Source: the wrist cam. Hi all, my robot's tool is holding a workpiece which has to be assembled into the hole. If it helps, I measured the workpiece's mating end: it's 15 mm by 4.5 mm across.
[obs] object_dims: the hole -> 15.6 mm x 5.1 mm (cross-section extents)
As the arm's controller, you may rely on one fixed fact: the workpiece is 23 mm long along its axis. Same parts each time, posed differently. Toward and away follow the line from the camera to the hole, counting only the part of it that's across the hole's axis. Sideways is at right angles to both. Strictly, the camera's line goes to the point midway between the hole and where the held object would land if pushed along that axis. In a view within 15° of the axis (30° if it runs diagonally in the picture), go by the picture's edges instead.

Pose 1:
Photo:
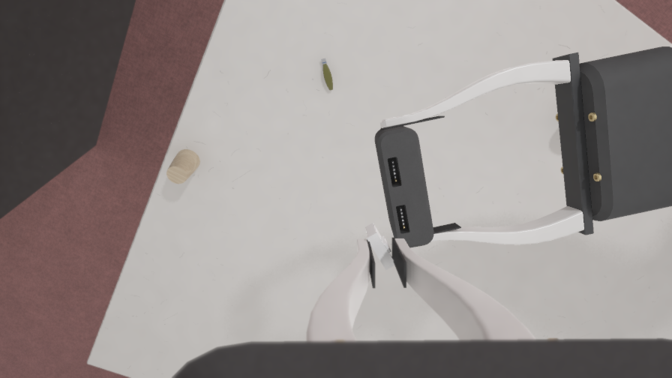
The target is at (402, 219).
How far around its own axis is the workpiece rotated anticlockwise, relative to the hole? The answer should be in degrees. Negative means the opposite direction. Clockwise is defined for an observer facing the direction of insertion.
20
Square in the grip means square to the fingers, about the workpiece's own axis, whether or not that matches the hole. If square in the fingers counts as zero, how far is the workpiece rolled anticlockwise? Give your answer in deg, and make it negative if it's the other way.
30
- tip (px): (376, 237)
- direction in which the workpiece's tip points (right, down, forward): [0.02, -0.13, 0.99]

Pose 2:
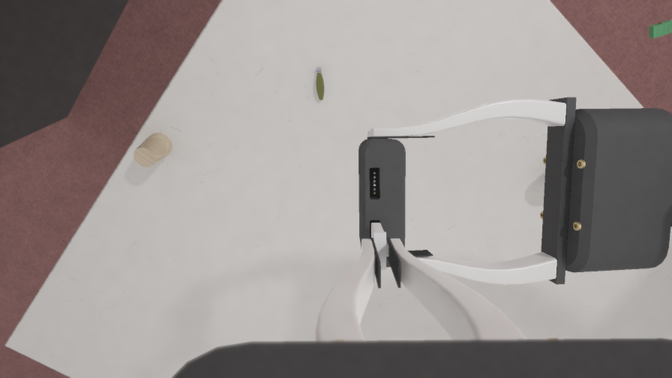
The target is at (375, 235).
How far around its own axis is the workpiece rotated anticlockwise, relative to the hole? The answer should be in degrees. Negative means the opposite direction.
0
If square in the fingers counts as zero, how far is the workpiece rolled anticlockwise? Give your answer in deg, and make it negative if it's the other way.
0
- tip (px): (375, 237)
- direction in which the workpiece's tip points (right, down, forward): [0.02, -0.13, 0.99]

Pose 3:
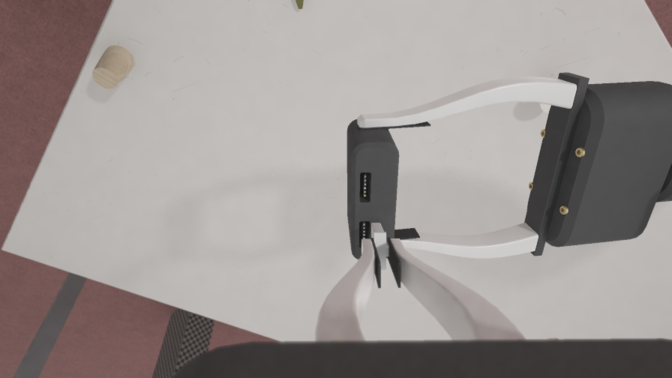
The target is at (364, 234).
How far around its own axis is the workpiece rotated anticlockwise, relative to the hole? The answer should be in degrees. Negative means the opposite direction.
0
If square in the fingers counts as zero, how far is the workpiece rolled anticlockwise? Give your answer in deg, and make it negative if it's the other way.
0
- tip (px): (375, 237)
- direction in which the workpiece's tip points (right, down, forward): [0.02, -0.13, 0.99]

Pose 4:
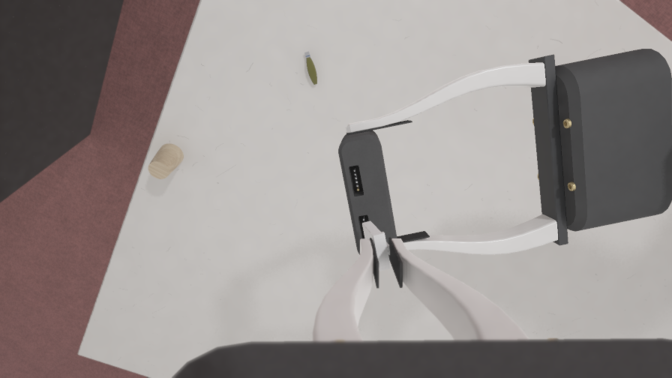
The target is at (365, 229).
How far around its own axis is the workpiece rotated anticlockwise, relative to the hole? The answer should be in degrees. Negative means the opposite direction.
0
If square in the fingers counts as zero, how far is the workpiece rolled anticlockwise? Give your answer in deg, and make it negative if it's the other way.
10
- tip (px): (369, 236)
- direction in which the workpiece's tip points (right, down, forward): [-0.16, -0.18, 0.97]

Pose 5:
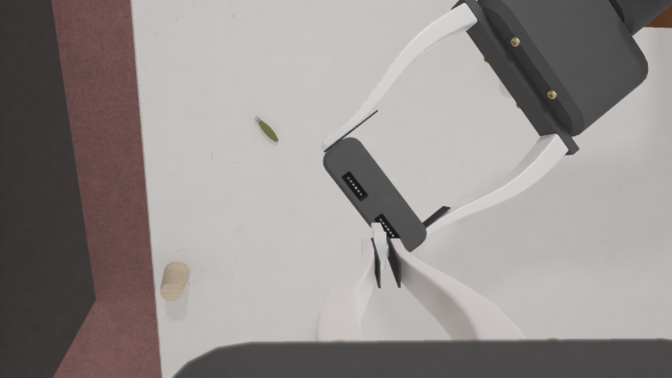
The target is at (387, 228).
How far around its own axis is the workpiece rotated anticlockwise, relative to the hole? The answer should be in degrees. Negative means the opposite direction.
-37
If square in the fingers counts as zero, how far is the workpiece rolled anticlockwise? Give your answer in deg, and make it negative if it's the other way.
-1
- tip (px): (375, 237)
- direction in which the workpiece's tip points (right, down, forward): [0.02, -0.13, 0.99]

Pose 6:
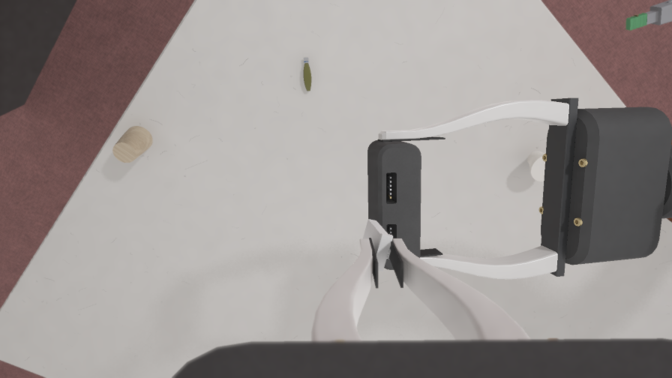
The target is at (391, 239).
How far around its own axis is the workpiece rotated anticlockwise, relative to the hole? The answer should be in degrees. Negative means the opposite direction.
-15
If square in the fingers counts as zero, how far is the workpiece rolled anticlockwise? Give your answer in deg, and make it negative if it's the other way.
-16
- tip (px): (368, 234)
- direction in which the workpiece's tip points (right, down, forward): [-0.19, -0.25, 0.95]
